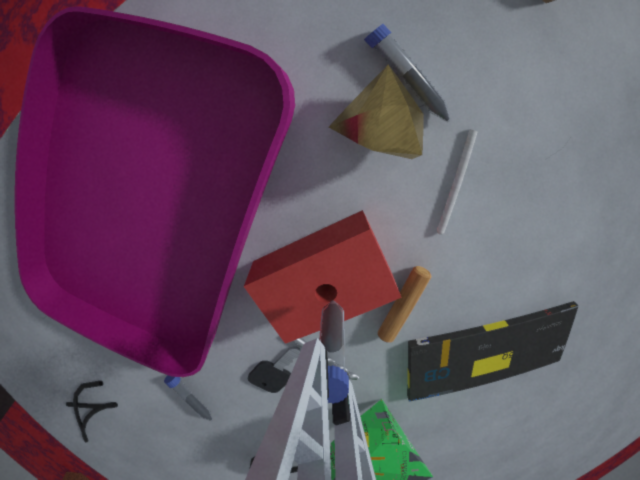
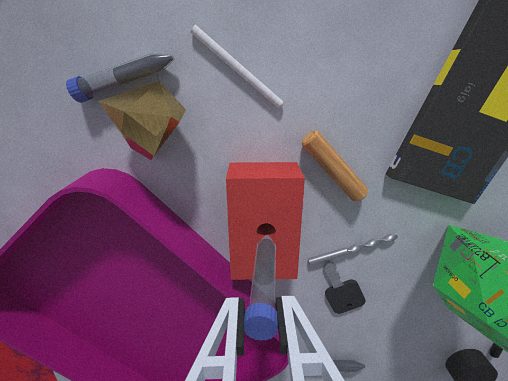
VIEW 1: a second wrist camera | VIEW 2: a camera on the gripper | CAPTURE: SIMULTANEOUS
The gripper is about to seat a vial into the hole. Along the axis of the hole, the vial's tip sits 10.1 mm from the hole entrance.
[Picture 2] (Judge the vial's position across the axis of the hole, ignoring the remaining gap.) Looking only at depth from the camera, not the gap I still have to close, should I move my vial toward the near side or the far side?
Toward the far side.
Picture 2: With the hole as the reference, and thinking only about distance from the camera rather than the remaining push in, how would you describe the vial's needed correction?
Further from the camera
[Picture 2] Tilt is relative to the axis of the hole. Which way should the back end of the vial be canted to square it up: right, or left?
It should be canted right.
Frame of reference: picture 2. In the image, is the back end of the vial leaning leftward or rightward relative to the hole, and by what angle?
Leftward, 5°
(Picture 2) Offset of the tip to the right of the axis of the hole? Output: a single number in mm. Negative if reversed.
0.3
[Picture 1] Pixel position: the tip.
x=333, y=302
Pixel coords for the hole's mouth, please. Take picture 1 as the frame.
x=326, y=293
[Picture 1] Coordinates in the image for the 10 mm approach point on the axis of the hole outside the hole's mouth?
x=326, y=305
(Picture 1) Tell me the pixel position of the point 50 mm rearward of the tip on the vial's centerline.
x=330, y=379
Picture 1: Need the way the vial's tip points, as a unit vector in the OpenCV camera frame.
[0.05, -0.33, 0.94]
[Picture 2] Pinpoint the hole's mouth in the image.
x=266, y=231
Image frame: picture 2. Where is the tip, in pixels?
x=267, y=236
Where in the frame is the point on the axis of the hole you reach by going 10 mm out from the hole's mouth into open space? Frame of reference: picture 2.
x=266, y=241
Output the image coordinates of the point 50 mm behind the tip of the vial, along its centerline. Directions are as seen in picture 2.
x=261, y=316
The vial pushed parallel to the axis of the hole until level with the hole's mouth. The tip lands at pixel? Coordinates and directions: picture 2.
x=266, y=226
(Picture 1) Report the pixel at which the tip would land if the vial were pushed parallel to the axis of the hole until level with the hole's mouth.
x=332, y=290
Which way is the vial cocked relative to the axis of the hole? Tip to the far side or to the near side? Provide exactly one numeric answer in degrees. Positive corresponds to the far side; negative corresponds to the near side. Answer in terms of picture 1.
5
